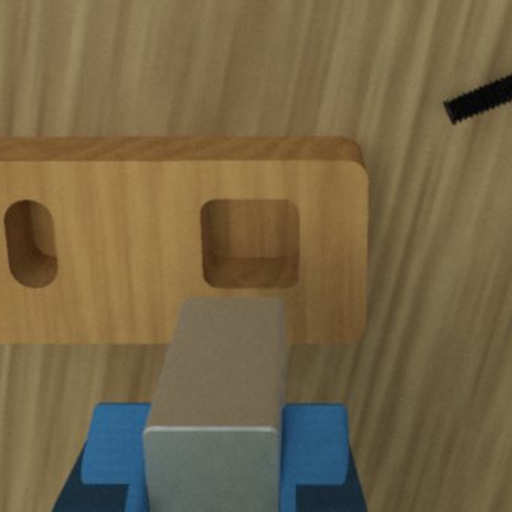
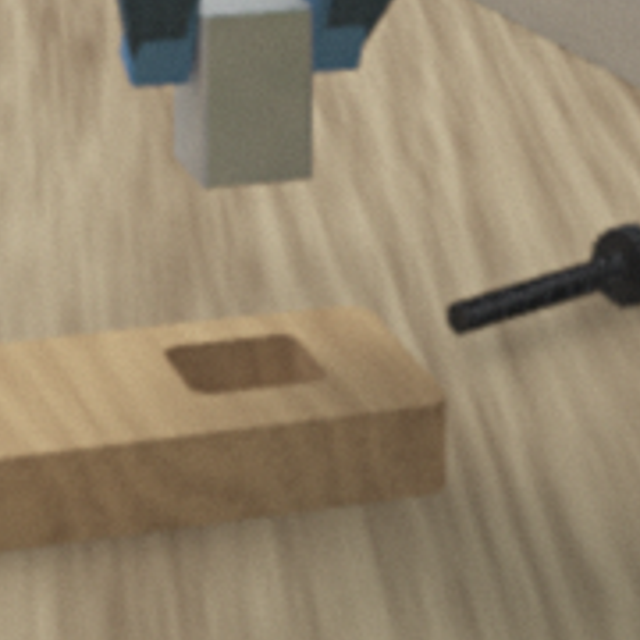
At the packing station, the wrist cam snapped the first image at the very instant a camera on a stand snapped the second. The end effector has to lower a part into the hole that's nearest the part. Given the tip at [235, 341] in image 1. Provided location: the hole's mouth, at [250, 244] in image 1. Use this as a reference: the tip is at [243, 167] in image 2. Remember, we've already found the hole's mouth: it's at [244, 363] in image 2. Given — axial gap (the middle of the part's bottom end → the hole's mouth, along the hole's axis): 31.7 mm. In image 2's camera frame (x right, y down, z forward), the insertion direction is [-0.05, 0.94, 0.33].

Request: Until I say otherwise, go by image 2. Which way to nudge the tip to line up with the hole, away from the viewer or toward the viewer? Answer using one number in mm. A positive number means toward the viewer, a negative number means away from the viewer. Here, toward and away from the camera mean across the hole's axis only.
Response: +0.2
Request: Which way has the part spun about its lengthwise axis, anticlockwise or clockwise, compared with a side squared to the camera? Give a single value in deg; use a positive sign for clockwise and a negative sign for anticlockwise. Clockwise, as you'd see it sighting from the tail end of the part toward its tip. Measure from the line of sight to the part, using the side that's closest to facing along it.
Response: -15.6
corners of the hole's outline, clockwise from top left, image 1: [199, 199], [299, 199], [299, 288], [203, 288]
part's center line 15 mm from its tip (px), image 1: [224, 411]
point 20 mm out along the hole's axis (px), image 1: [241, 300]
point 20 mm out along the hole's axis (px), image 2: [243, 241]
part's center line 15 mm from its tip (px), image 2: [242, 72]
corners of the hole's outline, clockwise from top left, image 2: [158, 347], [292, 332], [332, 380], [194, 396]
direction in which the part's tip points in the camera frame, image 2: [-0.05, 0.94, 0.33]
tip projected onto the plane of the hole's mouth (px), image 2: [244, 363]
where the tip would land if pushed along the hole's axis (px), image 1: [250, 243]
